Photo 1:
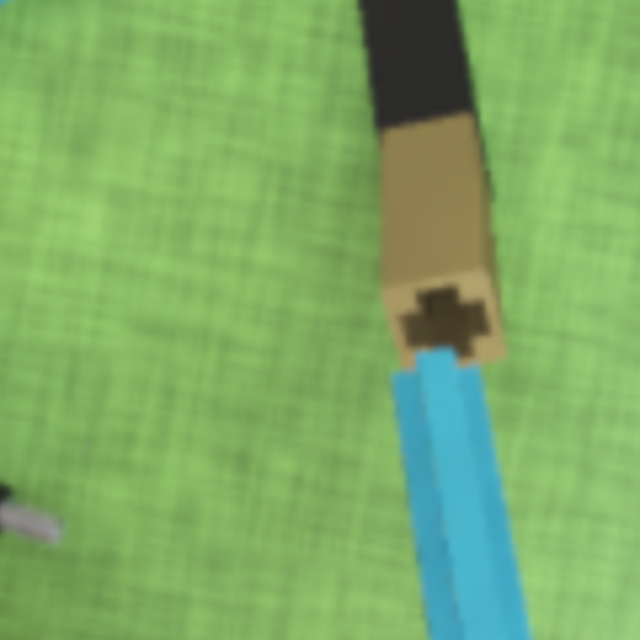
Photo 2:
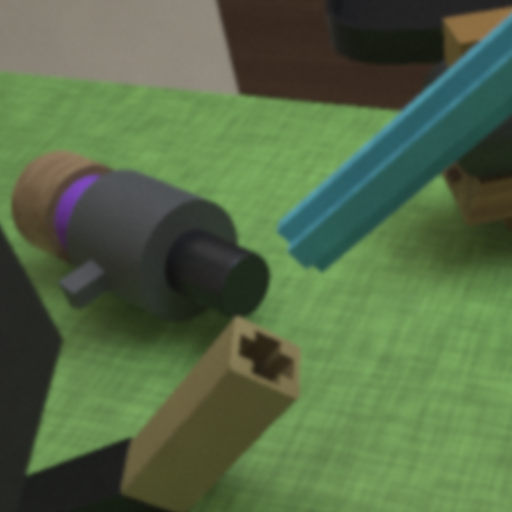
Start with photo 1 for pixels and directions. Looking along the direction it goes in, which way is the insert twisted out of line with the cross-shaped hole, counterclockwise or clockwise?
It's twisted 11° clockwise out of line.
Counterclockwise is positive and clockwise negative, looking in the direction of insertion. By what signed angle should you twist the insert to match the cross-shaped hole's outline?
+11°
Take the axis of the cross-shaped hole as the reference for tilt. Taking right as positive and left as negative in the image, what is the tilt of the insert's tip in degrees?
-5°
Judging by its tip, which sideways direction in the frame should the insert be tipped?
Right
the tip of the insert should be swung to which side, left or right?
right
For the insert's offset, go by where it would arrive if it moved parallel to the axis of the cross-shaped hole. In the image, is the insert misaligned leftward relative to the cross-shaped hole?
Yes
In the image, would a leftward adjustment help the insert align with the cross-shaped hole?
No
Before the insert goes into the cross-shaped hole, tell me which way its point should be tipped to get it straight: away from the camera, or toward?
Away
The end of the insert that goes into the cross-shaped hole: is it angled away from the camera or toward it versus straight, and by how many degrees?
Toward the camera, 9°
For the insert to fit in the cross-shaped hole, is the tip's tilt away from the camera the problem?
No
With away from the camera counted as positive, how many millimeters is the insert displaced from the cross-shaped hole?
-9.0 mm
